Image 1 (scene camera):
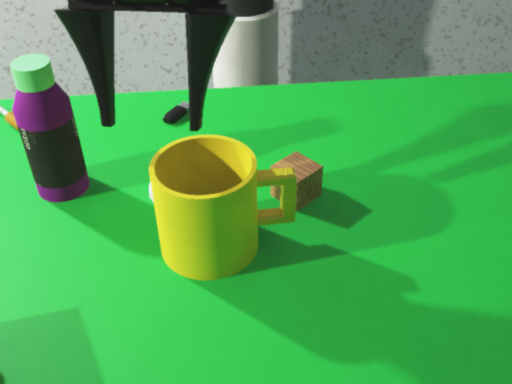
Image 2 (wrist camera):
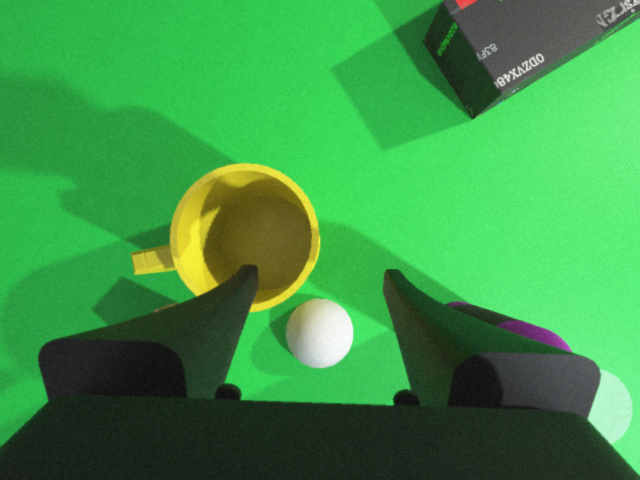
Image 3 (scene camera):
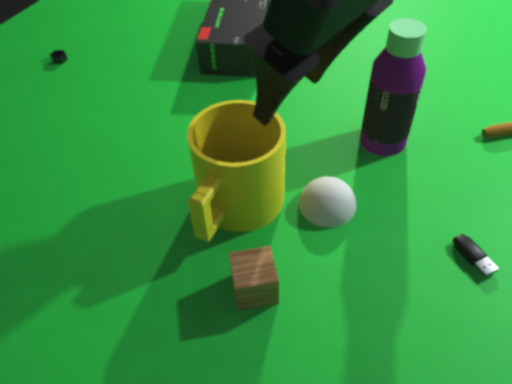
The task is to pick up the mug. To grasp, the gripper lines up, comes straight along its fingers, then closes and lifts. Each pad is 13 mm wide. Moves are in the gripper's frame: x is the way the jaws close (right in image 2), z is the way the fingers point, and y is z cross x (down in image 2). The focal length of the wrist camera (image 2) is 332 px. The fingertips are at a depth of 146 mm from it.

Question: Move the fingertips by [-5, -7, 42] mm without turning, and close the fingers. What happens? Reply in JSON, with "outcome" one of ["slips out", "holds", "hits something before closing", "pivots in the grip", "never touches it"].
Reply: {"outcome": "holds"}

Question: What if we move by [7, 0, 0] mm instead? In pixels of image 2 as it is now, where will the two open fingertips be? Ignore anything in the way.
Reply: [273, 278] and [398, 282]
